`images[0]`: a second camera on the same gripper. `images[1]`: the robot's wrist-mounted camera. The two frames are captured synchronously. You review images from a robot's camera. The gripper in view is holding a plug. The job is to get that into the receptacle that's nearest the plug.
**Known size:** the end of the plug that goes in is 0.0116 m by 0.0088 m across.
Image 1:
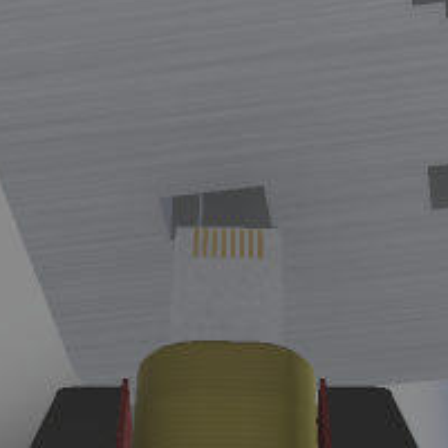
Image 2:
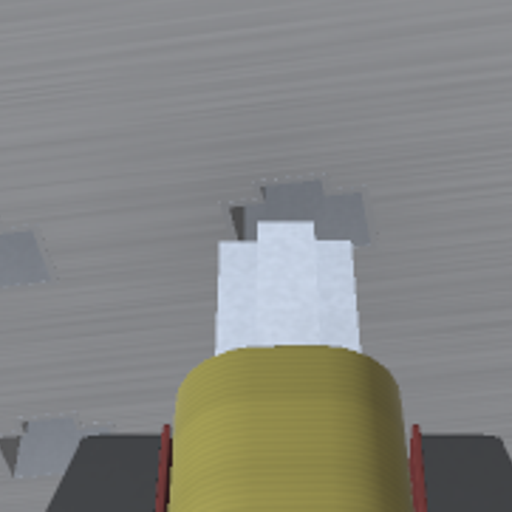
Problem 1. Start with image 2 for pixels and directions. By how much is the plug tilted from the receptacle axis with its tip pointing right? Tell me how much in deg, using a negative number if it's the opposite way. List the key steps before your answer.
Tip at (285, 268)
20 mm back along its center line: (289, 453)
If it were straight, that would be at (284, 475)
The difference has a component of 5.1 px right
At about 12.98 px/mm, that's 5.1 / 12.98 = 0.4 mm
Its rear end leans asin(0.4 / 20) = 1° that way, so its tip points left
Answer: -1
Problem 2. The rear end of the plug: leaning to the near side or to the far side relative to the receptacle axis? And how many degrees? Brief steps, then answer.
If it were straight, the plug would be seen about 50° from end-on
It's seen about 43° from end-on
Its rear end leans 50 - 43 = 7° to the near side, so its tip points to the far side
Answer: near side, 7°
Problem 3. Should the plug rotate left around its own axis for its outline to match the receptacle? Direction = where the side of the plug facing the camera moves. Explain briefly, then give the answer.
Across its tip, its midline runs from (220, 269) to (350, 267)
Matched to the receptacle, that would run from (221, 277) to (349, 259)
So it's rolled about 9° right
Answer: yes
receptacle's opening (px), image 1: (216, 212)
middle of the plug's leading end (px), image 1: (228, 242)
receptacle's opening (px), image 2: (301, 226)
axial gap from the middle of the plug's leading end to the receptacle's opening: 4.6 mm
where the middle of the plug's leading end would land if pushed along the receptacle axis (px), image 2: (285, 228)
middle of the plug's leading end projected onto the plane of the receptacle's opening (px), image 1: (228, 211)
